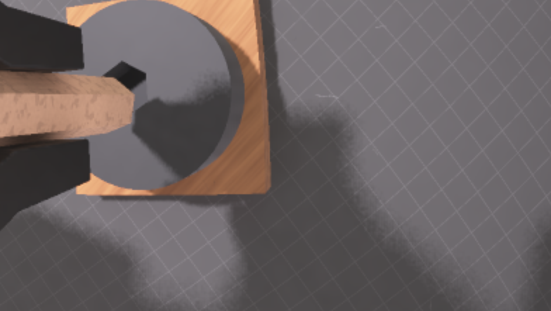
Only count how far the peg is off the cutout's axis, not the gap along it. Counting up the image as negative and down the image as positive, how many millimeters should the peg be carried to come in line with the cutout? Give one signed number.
-4.2 mm
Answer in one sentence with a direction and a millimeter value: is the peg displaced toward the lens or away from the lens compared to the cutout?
It is displaced 3.5 mm toward the lens.
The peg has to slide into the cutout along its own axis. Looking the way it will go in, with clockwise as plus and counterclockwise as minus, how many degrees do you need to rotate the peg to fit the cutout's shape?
-12°
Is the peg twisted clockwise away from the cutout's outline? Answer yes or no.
Yes
